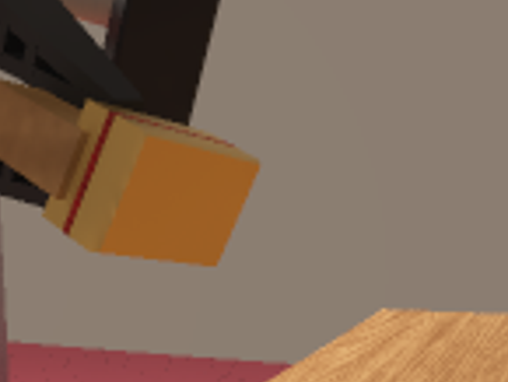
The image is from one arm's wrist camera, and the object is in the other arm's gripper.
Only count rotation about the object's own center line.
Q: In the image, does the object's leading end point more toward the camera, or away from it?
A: Toward

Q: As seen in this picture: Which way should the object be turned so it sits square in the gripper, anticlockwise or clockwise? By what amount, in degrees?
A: 11° anticlockwise

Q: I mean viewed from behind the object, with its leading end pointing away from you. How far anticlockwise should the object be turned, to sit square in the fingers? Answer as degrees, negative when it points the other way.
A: -11
